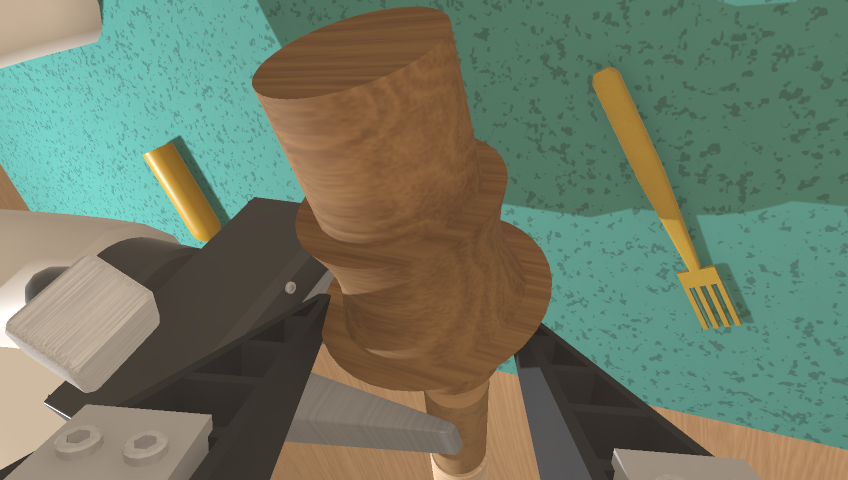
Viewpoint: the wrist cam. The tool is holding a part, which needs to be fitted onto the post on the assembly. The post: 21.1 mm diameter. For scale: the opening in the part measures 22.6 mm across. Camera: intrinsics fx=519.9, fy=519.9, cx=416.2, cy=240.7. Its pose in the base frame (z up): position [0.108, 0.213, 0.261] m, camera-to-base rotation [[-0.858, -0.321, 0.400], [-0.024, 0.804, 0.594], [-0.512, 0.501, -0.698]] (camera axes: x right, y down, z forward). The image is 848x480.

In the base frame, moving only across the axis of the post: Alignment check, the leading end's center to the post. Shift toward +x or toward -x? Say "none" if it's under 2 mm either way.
+x
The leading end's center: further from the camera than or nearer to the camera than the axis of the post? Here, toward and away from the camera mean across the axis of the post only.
Nearer
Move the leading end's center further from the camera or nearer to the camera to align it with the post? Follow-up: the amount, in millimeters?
Further, 7 mm
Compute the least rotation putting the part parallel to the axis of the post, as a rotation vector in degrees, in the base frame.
[0, -2, -11]
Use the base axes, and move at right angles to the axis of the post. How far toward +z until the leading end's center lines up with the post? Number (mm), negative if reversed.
-6
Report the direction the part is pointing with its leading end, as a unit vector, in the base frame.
[-0.20, 0.96, -0.20]
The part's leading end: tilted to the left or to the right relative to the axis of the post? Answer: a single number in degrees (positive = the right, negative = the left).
10
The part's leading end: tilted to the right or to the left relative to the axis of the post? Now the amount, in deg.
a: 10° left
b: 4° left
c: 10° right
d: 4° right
c
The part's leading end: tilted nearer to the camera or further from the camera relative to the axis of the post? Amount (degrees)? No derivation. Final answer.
Nearer, 6°
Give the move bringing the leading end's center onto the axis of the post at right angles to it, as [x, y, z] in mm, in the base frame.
[3.2, -1.2, -5.9]
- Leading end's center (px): [453, 352]
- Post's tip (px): [455, 373]
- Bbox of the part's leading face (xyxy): [405, 314, 502, 395]
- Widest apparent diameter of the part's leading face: 99 px
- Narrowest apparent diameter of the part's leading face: 79 px
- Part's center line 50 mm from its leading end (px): [404, 208]
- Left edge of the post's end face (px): [427, 374]
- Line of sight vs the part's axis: 38°
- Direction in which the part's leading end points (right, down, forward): [0.25, 0.74, 0.63]
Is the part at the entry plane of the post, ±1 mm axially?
No
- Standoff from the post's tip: 24 mm
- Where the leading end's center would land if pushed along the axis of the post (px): [455, 393]
